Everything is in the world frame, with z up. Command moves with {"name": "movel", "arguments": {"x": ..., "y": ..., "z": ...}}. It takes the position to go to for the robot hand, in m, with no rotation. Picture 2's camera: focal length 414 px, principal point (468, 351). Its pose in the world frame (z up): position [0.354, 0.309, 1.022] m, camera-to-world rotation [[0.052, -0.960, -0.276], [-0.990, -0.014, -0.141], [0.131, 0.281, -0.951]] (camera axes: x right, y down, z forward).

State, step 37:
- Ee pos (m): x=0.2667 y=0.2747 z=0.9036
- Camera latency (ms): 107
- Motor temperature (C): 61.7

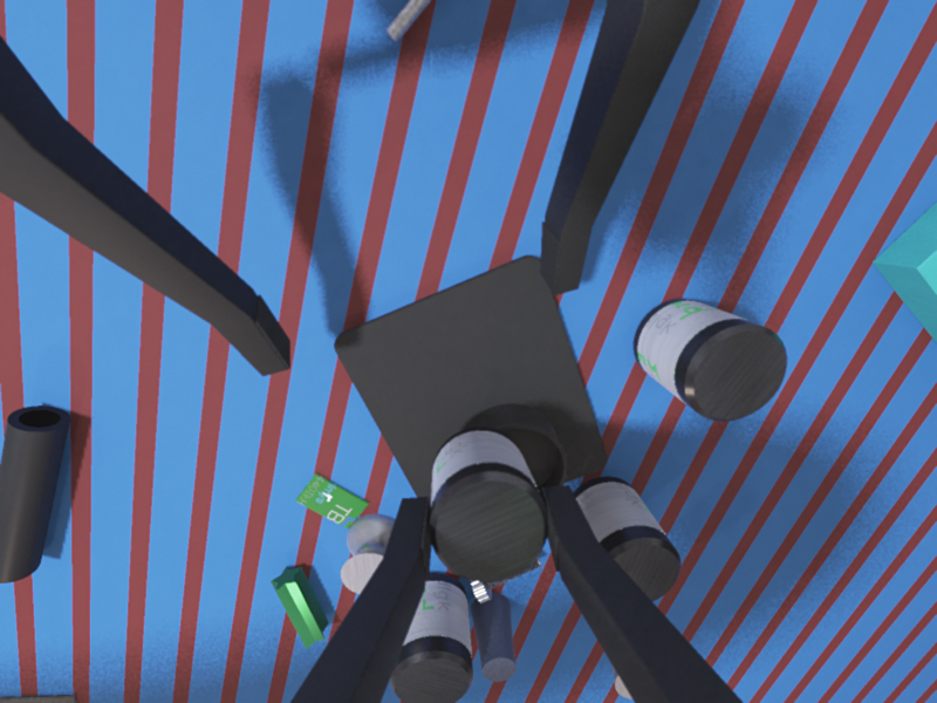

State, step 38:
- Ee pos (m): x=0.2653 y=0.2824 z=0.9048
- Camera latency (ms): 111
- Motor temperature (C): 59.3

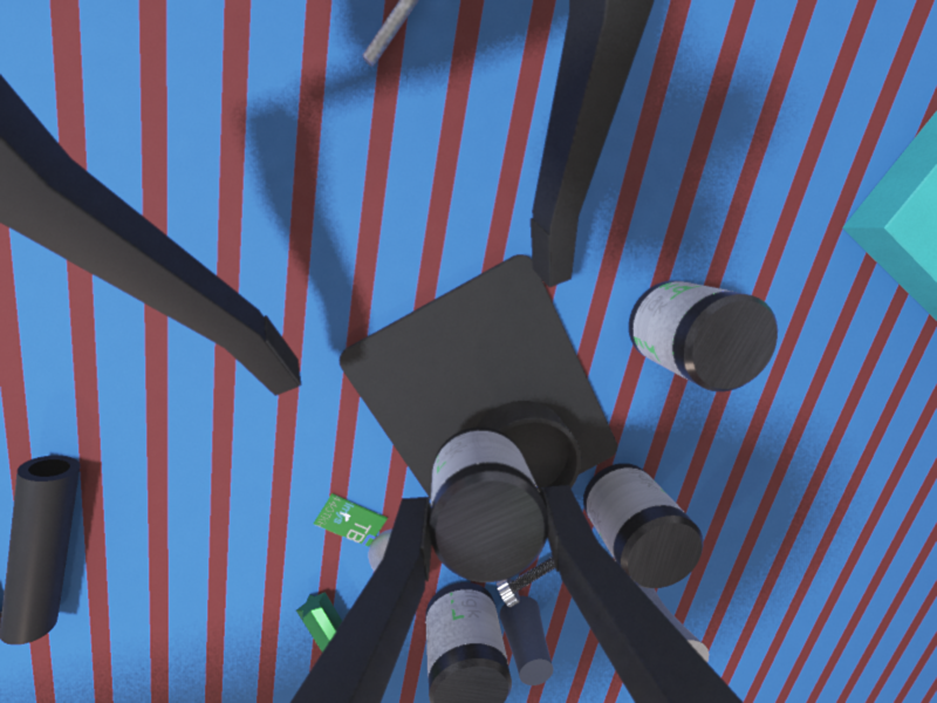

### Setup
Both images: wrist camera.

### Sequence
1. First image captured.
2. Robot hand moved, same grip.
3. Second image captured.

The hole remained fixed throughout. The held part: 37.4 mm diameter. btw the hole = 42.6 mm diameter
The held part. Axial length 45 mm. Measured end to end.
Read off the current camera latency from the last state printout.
111 ms

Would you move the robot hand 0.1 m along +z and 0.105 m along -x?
{"name": "movel", "arguments": {"x": 0.1603, "y": 0.2824, "z": 1.0048}}

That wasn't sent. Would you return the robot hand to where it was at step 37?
{"name": "movel", "arguments": {"x": 0.2667, "y": 0.2747, "z": 0.9036}}
